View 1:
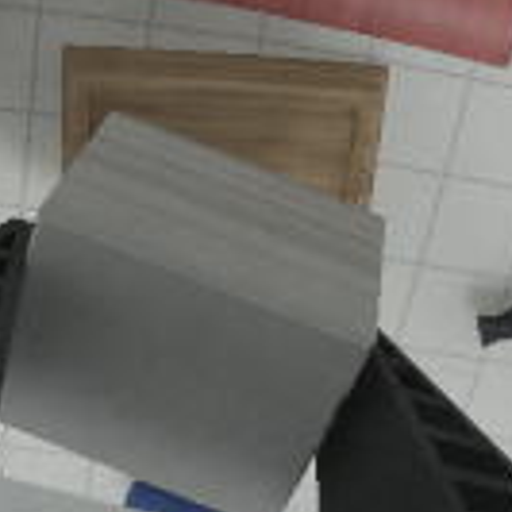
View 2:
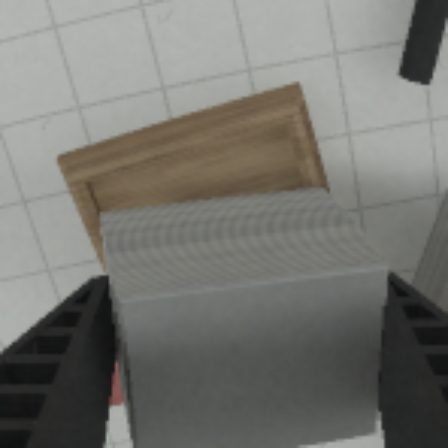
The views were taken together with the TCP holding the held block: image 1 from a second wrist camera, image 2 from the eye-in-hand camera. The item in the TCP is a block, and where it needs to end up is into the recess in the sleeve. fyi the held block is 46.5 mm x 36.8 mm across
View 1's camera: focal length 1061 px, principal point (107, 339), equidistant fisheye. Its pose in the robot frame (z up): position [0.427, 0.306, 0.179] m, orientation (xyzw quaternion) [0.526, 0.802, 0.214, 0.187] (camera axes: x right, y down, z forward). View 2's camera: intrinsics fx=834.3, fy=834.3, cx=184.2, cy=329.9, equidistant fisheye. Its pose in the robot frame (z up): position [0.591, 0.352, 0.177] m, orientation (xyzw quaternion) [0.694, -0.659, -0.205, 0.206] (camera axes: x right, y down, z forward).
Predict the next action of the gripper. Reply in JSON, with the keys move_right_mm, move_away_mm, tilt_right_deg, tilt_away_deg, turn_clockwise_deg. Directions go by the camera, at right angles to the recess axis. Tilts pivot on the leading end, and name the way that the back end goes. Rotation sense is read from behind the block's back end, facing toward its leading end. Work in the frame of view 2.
{"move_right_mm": -1.3, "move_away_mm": -0.3, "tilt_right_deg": -10, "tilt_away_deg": 3, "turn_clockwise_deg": -15}
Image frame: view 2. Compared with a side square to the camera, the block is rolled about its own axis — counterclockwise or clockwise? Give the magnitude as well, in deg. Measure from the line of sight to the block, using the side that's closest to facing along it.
18.9 deg clockwise
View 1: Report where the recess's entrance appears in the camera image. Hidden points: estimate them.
(218, 199)
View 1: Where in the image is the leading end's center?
(213, 254)
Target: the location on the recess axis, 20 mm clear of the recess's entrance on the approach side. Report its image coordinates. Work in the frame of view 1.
(219, 249)
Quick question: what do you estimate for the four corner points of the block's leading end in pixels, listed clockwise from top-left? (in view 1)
(117, 114), (379, 218), (298, 383), (62, 288)
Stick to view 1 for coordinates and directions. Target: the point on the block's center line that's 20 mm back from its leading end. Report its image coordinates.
(189, 315)
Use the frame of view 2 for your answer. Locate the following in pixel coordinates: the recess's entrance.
(209, 227)
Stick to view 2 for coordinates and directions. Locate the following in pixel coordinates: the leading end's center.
(216, 277)
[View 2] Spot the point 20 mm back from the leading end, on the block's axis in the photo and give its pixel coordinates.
(236, 323)
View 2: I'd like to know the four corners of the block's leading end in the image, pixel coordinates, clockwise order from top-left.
(103, 214), (317, 190), (315, 333), (120, 361)
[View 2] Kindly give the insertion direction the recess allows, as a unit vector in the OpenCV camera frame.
[0.01, -0.56, 0.83]
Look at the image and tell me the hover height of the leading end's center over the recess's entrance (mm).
23
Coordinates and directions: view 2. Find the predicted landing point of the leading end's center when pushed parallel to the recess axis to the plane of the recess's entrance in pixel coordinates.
(214, 228)
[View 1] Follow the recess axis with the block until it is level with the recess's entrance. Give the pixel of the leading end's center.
(211, 195)
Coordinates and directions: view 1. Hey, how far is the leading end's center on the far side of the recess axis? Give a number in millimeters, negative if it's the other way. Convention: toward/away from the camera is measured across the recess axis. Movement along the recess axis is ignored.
-1
